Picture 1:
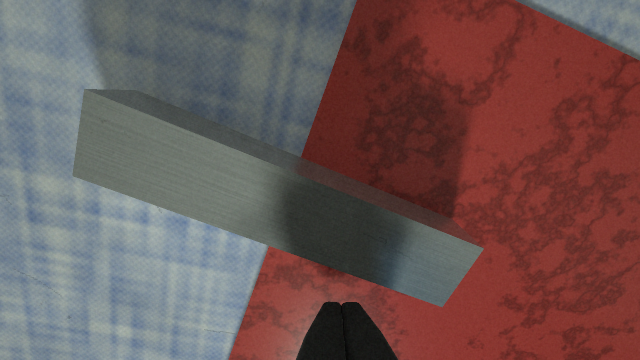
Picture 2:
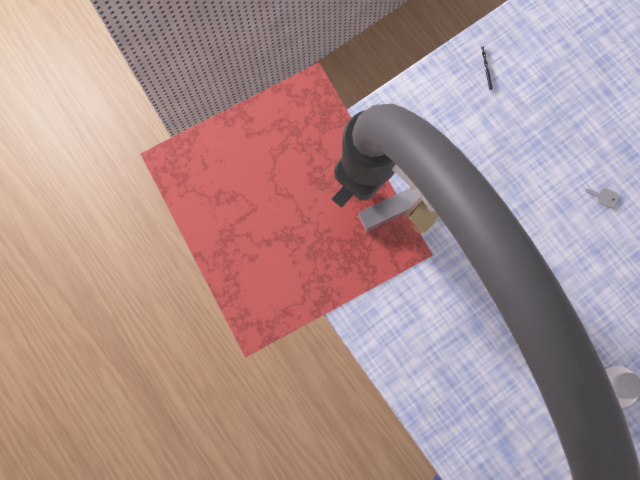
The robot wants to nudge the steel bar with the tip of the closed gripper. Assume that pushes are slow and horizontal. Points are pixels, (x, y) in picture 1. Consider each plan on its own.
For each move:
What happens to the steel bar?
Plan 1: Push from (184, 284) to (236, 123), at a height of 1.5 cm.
It slides, and turns clockwise by about 35° (seen from above).
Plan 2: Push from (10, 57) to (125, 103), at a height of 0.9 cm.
It slides along with almost no turn.
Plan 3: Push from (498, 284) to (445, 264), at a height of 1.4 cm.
It slides along with almost no turn.
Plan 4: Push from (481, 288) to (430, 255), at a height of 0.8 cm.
It slides along with almost no turn.
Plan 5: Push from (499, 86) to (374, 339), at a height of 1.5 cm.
It slides, and turns clockwise by about 45° (seen from above).
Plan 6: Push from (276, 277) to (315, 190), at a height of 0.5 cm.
It slides, and turns counterclockwise by about 20° (seen from above).
